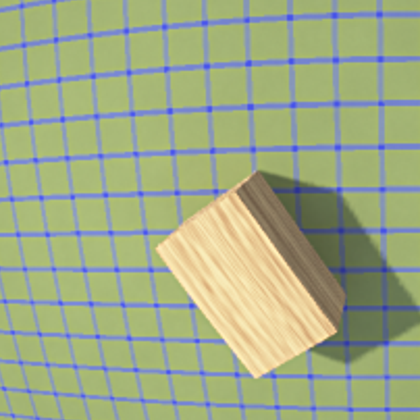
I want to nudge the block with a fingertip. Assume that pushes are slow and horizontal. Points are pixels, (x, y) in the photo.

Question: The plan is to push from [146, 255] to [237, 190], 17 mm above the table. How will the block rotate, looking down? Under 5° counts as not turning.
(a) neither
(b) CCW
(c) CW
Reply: c
